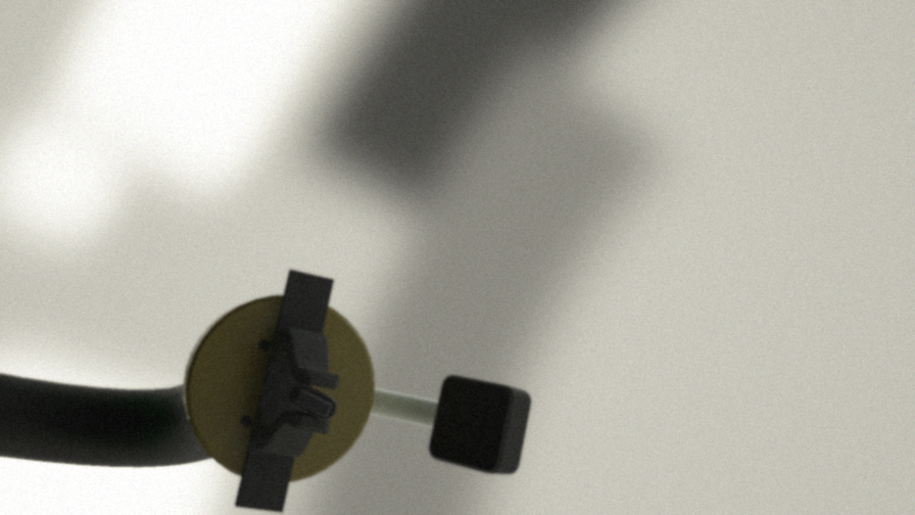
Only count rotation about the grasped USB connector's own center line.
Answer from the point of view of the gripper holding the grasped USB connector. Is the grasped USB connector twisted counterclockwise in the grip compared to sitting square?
Yes
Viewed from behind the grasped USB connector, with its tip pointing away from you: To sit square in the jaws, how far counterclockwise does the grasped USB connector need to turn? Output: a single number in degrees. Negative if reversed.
-15.4
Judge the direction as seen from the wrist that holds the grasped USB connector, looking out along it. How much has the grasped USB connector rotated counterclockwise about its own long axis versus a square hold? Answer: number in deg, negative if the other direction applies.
15.4
